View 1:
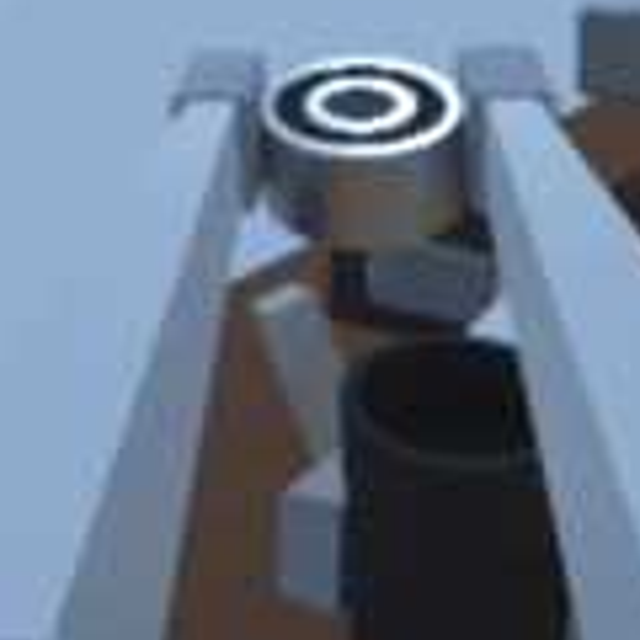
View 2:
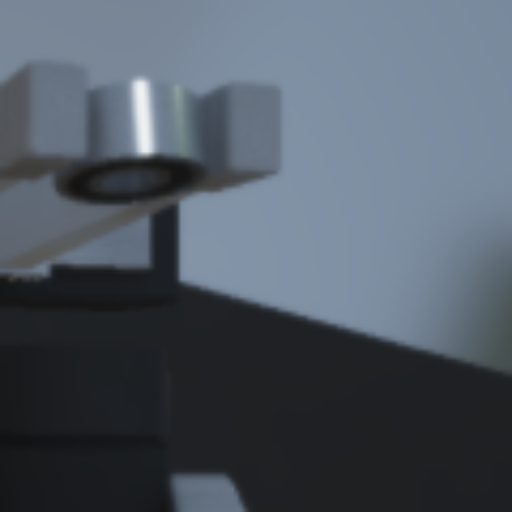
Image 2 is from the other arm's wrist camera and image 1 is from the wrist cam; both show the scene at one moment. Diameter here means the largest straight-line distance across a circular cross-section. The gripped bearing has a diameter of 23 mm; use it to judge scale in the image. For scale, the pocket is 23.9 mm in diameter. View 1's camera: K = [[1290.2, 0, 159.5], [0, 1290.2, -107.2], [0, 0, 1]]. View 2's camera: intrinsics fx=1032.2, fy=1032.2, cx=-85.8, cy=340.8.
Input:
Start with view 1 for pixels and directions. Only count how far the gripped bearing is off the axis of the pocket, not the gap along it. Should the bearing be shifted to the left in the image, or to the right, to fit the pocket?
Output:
It should be shifted to the right.

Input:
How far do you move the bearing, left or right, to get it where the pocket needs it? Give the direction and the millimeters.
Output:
10 mm right

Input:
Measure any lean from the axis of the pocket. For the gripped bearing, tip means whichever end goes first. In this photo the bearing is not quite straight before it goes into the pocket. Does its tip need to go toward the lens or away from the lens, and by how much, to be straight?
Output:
Toward the lens, 8°
